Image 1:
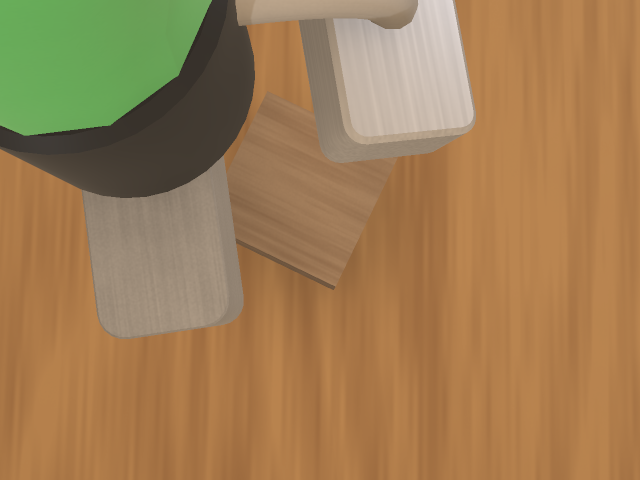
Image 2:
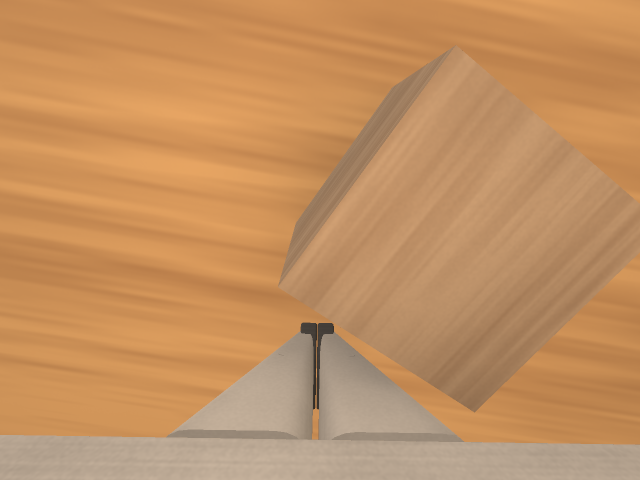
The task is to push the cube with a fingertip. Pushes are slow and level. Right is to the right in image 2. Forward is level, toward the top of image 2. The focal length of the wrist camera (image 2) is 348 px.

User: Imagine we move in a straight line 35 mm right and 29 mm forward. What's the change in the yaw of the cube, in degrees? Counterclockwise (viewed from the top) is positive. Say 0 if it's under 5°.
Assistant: 34
